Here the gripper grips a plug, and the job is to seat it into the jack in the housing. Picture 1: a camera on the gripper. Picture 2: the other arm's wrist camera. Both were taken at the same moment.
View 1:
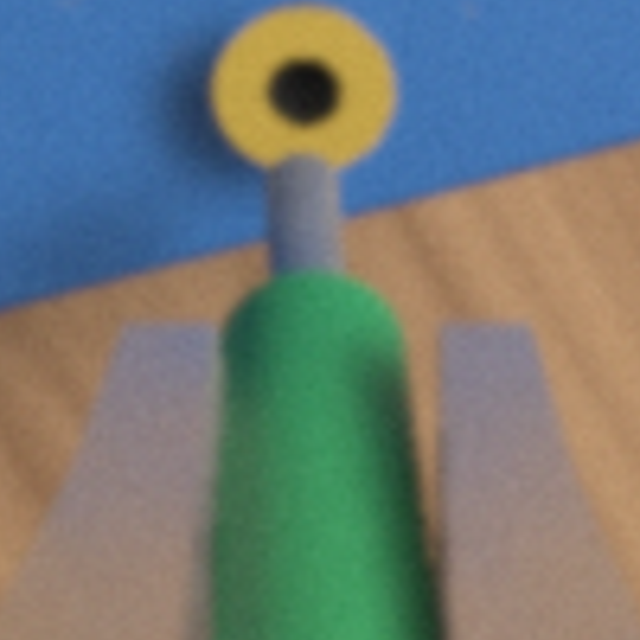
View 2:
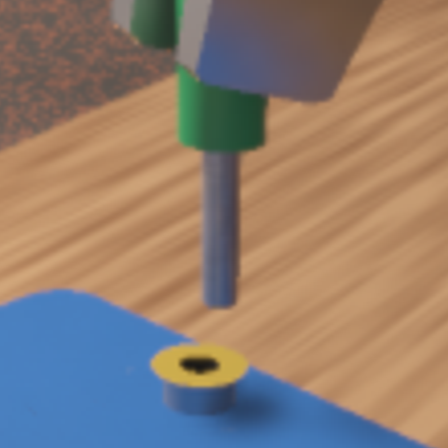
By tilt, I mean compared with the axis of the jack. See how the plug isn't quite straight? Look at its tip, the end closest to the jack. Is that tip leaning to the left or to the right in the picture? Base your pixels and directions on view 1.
Left

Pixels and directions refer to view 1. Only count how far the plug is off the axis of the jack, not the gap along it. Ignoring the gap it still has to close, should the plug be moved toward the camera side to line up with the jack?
Yes

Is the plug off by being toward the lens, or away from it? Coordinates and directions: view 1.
Away from the lens, 2 mm.

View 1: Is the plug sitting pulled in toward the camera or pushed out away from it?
Pushed out away from the camera, 2 mm.
